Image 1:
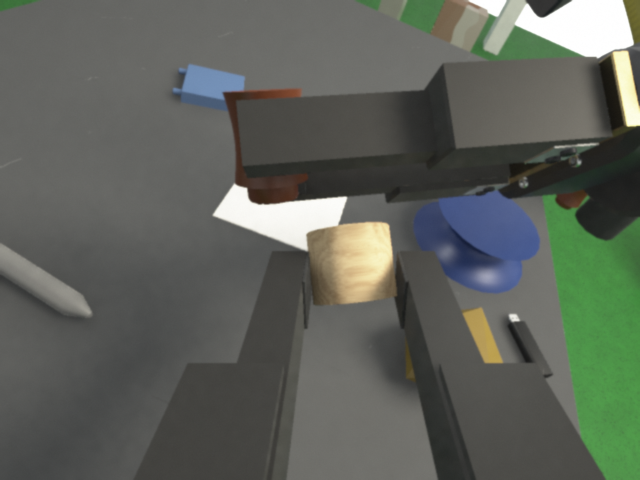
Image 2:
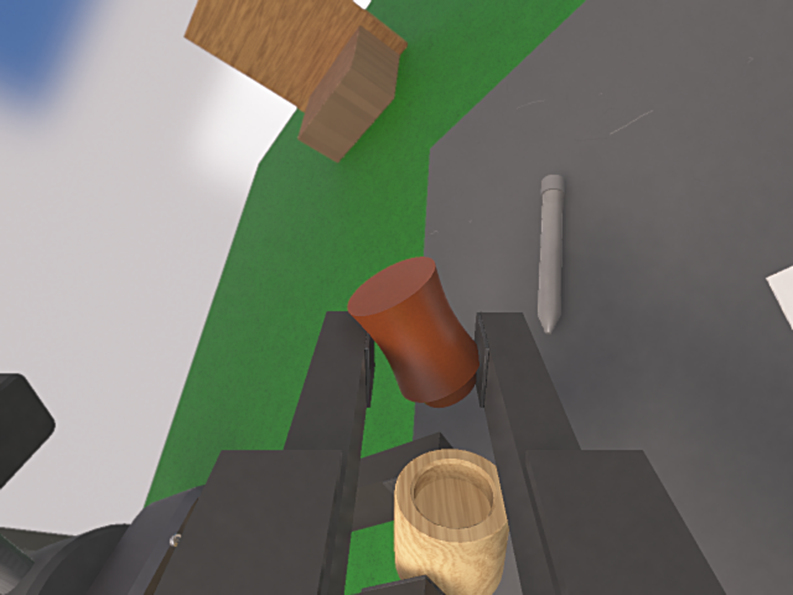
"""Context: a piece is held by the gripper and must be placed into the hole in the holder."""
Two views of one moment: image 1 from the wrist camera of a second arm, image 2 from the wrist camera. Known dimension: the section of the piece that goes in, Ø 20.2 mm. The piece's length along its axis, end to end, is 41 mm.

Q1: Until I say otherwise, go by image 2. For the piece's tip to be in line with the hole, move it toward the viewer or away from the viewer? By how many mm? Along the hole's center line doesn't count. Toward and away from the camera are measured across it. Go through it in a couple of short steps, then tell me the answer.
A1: Image 2: tip at (449, 386), hole at (453, 491)
Image 1: tip at (273, 197), hole at (347, 229)
Let g be the gap along the axis, d the offset away from image 2's camera, and s the offset to the right in image 2
s ≈ -3.2 mm
In image 2 it looks 31.4 mm out along the axis: 0.67 g + 0.75 d + 0.01 s = 31.4
In image 1 it looks 16.0 mm out along the axis: 0.99 g - 0.12 s = 16.0
Solving: g = 15.8 mm, d = 27.8 mm
=> toward, 27.8 mm
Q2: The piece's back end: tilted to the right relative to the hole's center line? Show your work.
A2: Tip at (449, 386)
30 mm back along its center line: (407, 313)
If it were straight, that would be at (454, 304)
The difference has a component of 46.0 px to the left
At about 3.35 px/mm, that's 46.0 / 3.35 = 13.7 mm
Its back end leans asin(13.7 / 30) = 27° that way, so its tip points to the right
=> no
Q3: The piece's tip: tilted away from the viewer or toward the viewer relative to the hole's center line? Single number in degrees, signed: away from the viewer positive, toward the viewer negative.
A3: 4
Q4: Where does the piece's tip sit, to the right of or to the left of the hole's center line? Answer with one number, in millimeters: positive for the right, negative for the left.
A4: -3.2
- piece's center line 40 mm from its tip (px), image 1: (262, 92)
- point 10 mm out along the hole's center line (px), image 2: (455, 465)
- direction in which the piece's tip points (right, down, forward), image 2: [0.44, 0.79, 0.41]
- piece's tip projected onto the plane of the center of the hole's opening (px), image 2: (447, 423)
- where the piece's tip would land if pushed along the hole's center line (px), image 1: (277, 236)
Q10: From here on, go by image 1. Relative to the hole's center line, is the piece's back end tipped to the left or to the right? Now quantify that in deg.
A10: right, 2 deg
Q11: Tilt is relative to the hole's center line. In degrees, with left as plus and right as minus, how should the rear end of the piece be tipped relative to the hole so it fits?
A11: +2°
